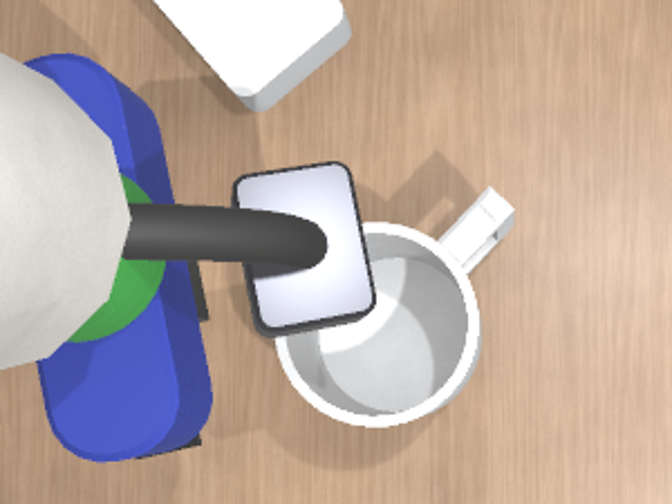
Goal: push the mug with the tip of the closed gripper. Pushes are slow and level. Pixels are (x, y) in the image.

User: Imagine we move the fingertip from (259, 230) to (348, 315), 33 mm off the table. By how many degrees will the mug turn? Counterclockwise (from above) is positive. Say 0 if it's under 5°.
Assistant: 39
